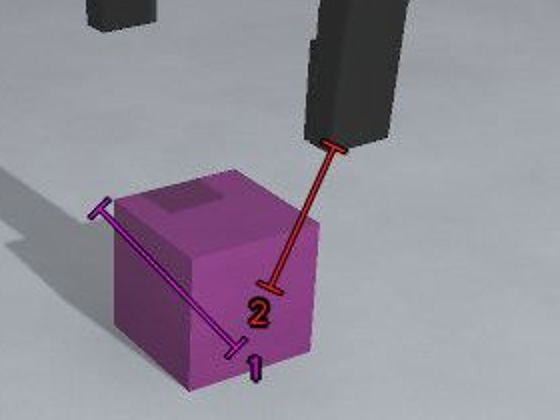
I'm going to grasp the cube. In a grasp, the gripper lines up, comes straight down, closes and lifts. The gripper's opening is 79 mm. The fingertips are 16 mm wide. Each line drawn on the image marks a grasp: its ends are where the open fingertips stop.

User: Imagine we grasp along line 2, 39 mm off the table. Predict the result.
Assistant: The fingers miss it, and close on air.
